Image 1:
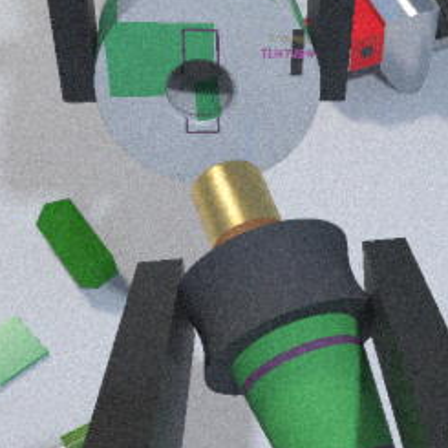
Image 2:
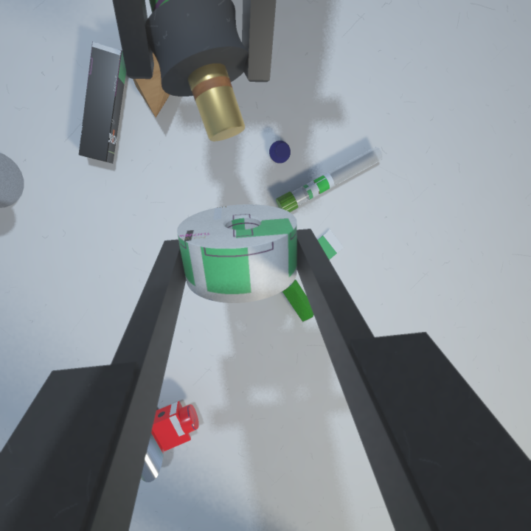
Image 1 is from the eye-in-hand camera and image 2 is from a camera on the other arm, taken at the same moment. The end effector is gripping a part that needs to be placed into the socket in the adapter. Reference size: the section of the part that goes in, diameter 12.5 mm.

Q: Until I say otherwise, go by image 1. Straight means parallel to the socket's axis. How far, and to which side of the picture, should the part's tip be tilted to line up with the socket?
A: 13° to the right
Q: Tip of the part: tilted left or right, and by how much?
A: Left by 13°
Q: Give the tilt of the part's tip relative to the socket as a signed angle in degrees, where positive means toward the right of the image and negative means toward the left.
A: -13°
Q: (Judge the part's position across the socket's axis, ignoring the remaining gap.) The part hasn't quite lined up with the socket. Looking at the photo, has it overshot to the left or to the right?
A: It has overshot to the right.
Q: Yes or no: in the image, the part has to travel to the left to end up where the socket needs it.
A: Yes
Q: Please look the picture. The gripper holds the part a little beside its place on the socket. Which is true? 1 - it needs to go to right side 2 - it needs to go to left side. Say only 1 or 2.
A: 2
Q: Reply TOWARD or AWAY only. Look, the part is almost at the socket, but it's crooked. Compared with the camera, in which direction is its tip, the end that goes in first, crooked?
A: TOWARD
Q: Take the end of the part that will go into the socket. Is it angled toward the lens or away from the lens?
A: Toward the lens
